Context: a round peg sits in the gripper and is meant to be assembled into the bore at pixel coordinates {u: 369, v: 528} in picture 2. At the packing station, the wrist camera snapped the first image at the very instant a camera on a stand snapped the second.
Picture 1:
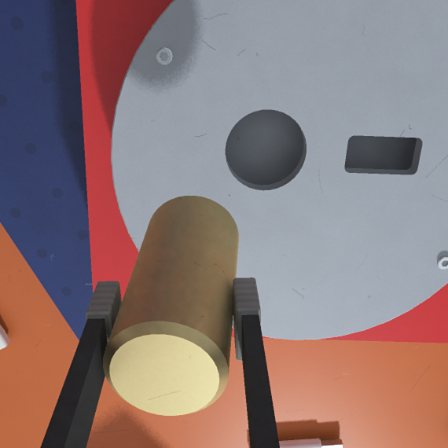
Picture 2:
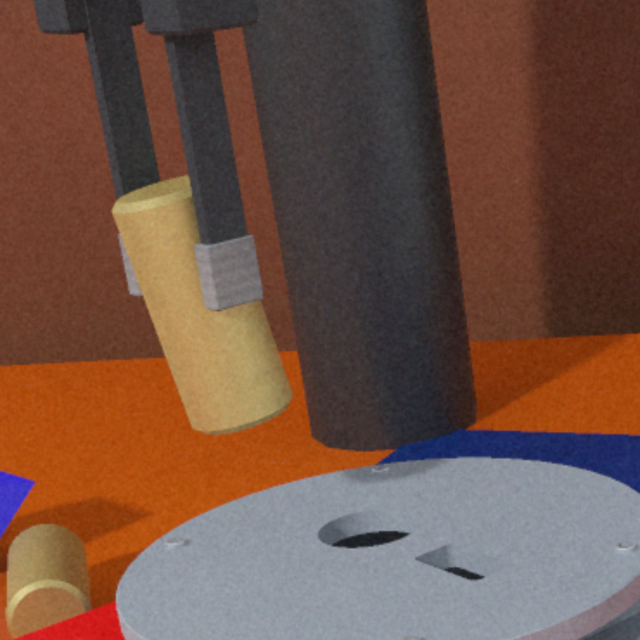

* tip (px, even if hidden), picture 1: (193, 234)
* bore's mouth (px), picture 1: (265, 151)
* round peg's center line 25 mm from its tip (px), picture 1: (183, 284)
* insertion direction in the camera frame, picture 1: [-0.01, -0.44, 0.90]
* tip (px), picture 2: (244, 416)
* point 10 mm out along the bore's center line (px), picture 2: (363, 491)
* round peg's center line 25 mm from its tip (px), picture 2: (210, 321)
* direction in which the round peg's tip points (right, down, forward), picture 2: [0.23, 0.88, 0.41]
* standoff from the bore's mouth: 30.5 mm
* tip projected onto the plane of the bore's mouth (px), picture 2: (264, 530)
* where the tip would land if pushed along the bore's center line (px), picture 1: (195, 199)

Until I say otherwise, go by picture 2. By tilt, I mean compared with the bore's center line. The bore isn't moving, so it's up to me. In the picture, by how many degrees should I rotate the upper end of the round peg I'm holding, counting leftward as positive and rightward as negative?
-9°

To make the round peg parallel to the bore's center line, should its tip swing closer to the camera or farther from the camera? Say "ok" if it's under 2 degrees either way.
ok

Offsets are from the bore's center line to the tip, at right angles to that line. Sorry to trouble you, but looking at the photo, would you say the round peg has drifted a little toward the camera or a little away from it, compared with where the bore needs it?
away

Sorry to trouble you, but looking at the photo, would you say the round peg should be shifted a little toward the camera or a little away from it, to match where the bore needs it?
toward

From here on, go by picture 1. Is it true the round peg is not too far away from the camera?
No

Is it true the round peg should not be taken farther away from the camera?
Yes
